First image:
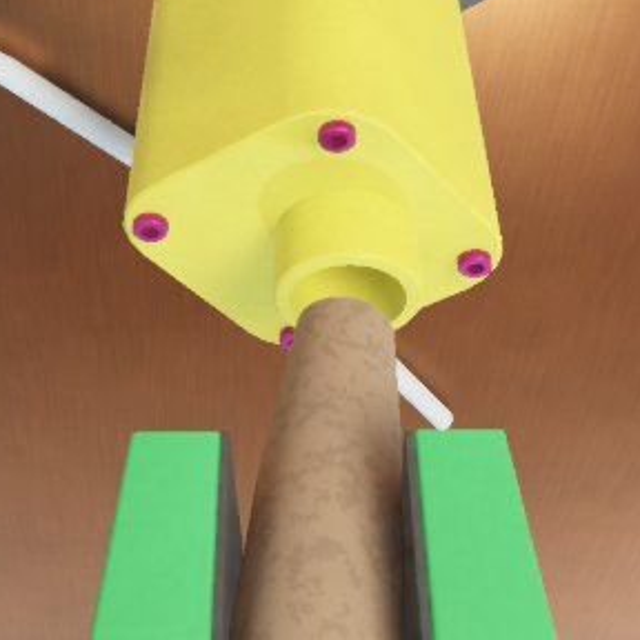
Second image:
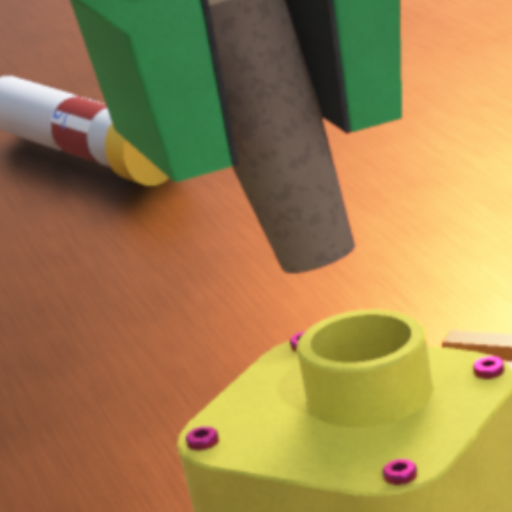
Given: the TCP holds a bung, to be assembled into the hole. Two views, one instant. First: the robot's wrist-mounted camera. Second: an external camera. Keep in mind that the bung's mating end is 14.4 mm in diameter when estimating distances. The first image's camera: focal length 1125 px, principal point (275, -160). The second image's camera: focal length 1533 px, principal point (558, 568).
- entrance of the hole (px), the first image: (348, 300)
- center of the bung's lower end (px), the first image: (344, 333)
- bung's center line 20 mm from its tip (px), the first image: (329, 500)
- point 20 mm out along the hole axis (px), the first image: (356, 466)
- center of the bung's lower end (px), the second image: (318, 257)
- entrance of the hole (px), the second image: (360, 337)
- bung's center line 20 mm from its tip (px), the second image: (269, 122)
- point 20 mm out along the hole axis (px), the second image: (340, 206)
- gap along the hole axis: 10 mm
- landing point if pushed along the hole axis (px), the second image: (329, 317)
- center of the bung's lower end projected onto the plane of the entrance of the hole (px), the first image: (341, 257)

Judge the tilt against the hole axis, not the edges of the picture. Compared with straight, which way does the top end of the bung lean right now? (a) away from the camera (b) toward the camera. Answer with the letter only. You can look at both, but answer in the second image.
a

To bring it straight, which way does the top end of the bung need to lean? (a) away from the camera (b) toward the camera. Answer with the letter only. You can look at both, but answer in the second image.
b

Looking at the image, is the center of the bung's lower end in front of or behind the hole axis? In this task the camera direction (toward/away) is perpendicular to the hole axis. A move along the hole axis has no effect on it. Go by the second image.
behind

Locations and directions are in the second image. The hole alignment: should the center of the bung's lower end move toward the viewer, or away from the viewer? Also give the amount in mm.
8 mm toward

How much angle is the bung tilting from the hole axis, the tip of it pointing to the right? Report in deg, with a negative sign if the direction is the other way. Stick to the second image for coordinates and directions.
10.4

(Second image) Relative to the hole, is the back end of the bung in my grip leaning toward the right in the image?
No
